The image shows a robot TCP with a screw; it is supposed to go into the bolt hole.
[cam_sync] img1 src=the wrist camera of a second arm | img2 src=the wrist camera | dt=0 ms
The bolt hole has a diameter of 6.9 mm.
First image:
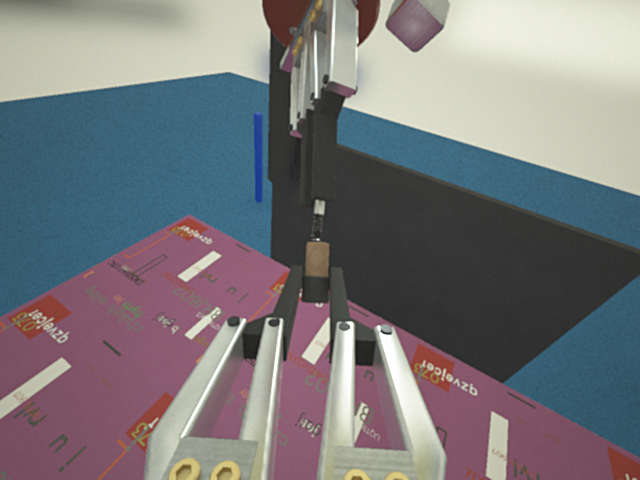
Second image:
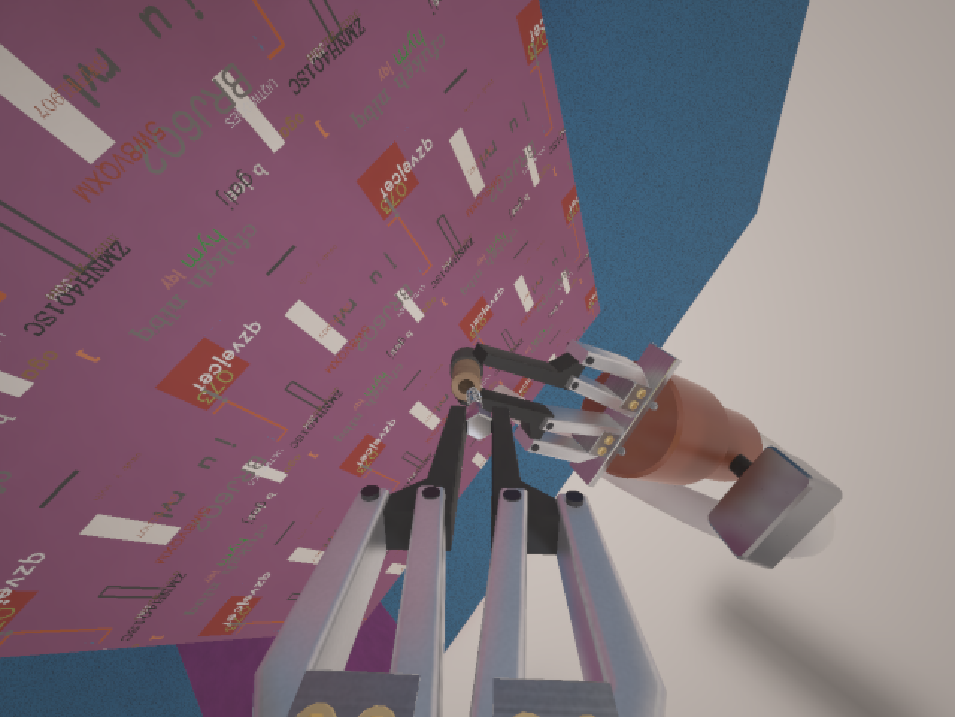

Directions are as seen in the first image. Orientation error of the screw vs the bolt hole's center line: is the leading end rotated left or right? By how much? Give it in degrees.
2 degrees left
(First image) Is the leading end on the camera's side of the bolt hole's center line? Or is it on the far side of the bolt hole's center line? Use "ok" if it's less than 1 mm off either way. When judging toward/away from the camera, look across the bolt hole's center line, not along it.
camera's side
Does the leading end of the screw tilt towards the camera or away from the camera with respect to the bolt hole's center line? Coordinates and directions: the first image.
away
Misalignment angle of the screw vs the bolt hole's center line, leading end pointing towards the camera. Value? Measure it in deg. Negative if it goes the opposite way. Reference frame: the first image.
-3
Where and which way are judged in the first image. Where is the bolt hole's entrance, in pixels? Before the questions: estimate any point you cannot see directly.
[318, 243]
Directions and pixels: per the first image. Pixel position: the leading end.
[316, 240]
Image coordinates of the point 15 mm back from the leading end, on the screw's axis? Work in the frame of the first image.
[318, 214]
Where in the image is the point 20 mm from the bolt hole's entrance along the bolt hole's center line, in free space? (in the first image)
[319, 209]
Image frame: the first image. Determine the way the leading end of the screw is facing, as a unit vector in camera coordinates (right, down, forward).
[-0.09, 0.99, -0.06]
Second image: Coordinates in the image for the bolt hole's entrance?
[466, 387]
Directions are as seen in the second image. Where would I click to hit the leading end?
[472, 393]
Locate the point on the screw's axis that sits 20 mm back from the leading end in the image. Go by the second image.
[476, 414]
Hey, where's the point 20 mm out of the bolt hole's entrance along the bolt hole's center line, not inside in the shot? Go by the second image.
[465, 407]
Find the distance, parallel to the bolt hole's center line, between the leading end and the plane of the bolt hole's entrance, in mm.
1.0 mm
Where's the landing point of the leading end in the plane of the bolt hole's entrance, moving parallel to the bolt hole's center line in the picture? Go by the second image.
[472, 392]
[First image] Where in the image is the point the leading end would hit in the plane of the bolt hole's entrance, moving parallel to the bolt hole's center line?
[316, 242]
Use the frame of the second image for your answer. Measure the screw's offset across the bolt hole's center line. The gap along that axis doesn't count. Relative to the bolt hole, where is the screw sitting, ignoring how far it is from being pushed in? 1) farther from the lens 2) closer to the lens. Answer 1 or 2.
1
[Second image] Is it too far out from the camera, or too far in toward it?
Too far out from the camera, 2.6 mm.
